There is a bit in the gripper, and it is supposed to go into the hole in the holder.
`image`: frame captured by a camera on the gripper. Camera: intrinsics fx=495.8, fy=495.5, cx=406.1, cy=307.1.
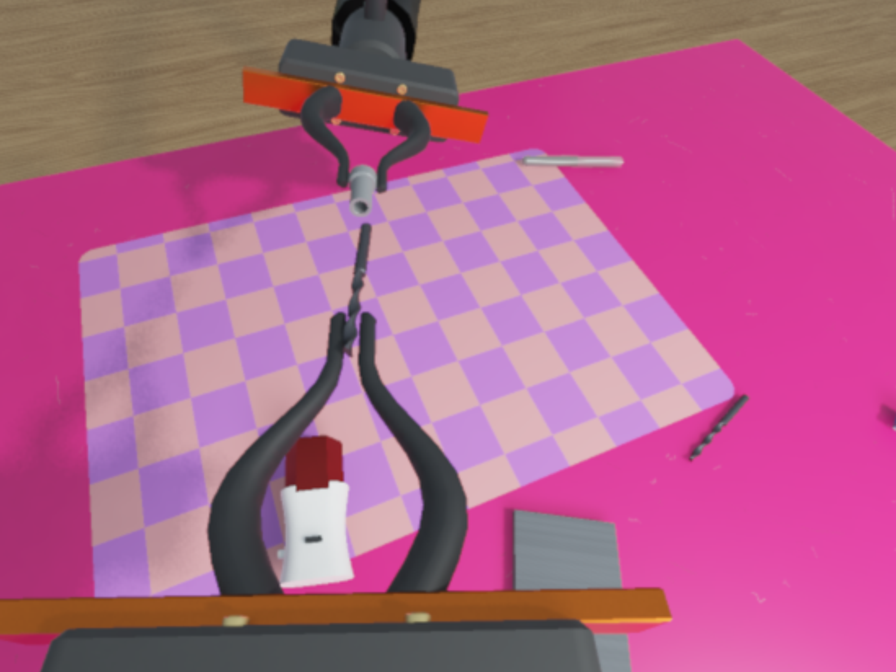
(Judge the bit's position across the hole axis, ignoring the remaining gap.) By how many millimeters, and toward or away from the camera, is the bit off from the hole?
5.2 mm toward the camera.
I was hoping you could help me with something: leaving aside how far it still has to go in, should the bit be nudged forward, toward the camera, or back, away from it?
back
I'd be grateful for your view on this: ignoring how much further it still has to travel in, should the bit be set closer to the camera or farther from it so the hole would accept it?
farther
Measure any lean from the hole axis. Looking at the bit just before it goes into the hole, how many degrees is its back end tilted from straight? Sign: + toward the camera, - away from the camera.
+4°
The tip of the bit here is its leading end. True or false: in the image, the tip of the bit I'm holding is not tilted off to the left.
True
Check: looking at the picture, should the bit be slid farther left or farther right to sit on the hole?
Farther left
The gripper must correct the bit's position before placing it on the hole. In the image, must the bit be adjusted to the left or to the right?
To the left
